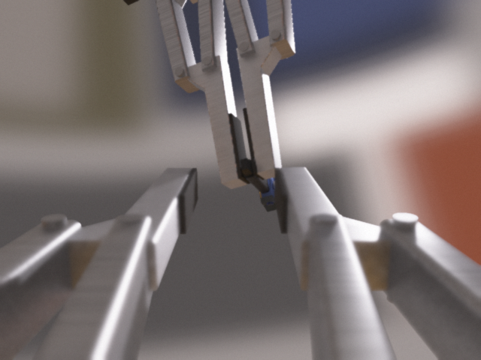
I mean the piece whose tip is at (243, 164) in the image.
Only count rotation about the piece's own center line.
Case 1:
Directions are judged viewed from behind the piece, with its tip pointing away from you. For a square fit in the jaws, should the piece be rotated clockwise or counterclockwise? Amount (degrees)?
Counterclockwise, 2.1°
